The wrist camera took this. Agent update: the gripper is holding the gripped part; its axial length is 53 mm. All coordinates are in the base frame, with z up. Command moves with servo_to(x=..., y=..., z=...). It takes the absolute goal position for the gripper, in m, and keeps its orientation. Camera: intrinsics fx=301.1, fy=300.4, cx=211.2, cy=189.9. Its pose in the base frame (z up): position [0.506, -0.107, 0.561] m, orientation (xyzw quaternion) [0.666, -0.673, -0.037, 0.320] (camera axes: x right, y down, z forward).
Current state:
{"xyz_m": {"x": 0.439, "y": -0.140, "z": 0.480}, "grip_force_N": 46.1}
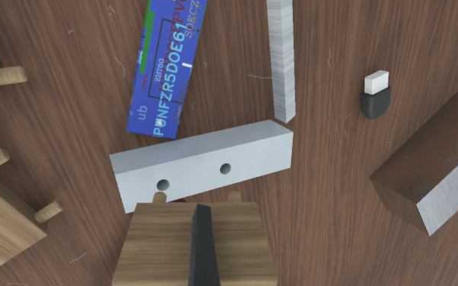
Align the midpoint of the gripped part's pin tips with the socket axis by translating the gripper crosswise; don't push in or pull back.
servo_to(x=0.440, y=-0.145, z=0.480)
